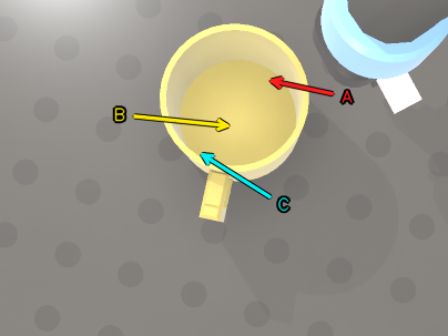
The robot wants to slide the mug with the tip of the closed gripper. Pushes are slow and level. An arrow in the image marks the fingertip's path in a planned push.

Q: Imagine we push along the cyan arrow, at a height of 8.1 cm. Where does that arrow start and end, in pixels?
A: From (269, 196) to (202, 154)

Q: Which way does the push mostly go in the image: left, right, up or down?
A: left

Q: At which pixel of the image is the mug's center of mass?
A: (234, 119)

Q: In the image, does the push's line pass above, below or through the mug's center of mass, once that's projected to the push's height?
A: Below it

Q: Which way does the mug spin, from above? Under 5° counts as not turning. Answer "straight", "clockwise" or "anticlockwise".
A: clockwise
